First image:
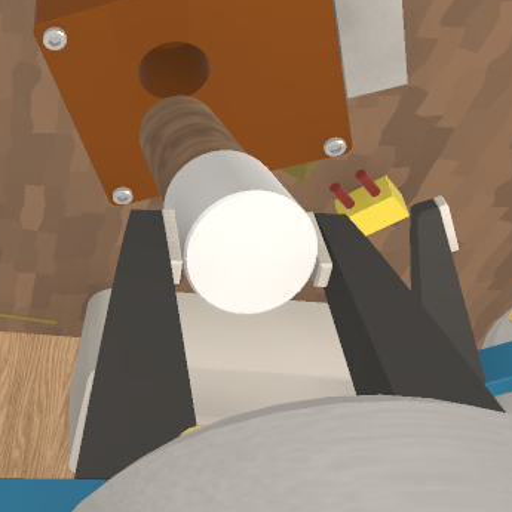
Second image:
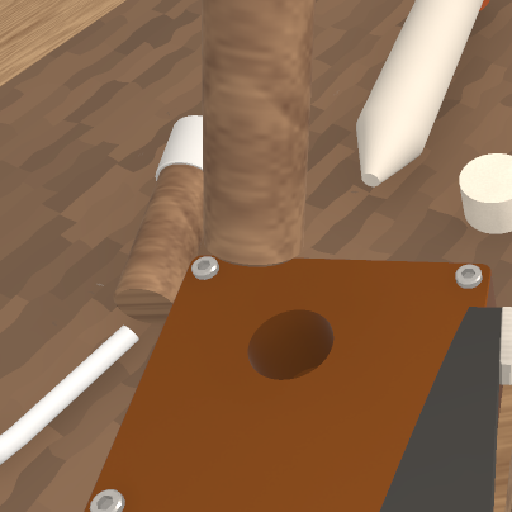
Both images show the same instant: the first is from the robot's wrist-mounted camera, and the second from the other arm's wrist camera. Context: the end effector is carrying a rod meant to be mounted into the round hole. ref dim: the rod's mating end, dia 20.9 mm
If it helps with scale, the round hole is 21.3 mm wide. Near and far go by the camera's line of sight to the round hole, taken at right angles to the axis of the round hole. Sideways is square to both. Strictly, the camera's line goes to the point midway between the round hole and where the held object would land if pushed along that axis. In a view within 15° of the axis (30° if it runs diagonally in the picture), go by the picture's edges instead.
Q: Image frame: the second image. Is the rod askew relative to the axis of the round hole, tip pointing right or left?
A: Left
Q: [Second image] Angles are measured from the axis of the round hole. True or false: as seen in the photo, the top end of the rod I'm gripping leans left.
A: False
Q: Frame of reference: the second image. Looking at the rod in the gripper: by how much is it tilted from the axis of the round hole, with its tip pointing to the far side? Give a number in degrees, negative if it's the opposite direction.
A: -15
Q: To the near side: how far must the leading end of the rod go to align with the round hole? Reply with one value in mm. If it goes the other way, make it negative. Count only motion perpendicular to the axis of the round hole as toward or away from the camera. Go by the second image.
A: +3
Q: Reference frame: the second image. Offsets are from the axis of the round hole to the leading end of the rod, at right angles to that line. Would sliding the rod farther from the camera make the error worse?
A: Yes
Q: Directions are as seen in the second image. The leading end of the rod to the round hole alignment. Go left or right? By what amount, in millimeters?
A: 2 mm left
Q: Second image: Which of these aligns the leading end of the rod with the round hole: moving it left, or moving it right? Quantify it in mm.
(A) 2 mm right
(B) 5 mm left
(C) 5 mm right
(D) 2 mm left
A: D
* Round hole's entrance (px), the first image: [173, 71]
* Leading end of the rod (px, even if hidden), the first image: [178, 133]
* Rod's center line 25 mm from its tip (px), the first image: [193, 159]
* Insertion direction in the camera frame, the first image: [0.00, -0.72, 0.69]
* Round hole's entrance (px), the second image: [290, 343]
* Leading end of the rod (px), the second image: [254, 247]
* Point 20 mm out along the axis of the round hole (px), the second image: [267, 293]
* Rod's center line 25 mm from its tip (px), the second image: [256, 139]
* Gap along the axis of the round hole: 32 mm
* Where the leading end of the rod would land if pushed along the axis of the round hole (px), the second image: [293, 331]
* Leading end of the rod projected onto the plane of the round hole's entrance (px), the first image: [169, 61]
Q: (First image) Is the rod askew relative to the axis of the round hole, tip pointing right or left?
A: Left
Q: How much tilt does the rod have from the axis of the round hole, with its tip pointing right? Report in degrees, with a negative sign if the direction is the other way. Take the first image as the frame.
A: -7
